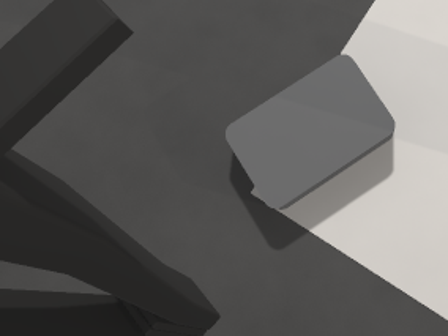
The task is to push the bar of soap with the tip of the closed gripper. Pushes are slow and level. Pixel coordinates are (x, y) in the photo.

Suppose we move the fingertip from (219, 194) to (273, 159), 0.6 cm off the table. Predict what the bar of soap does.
It slides along with almost no turn.
